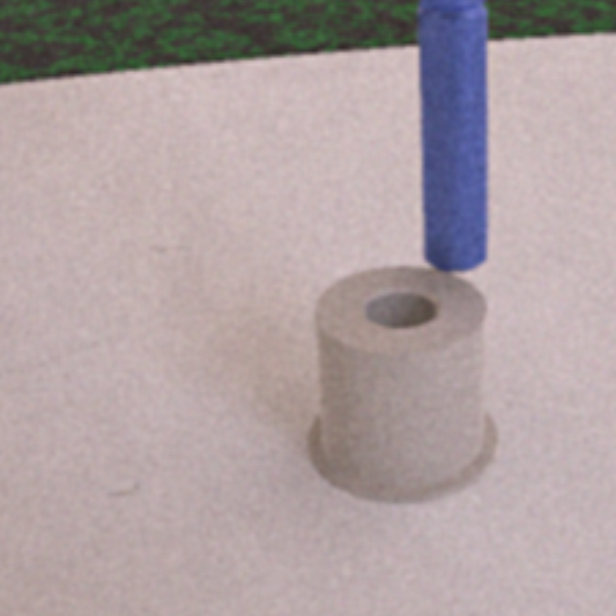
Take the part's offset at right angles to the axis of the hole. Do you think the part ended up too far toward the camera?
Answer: No
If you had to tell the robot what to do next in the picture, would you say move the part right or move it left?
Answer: I'd say move it left.
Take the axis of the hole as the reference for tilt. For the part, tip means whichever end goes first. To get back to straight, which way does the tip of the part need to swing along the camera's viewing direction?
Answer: Away from the camera
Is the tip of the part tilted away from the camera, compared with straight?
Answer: No
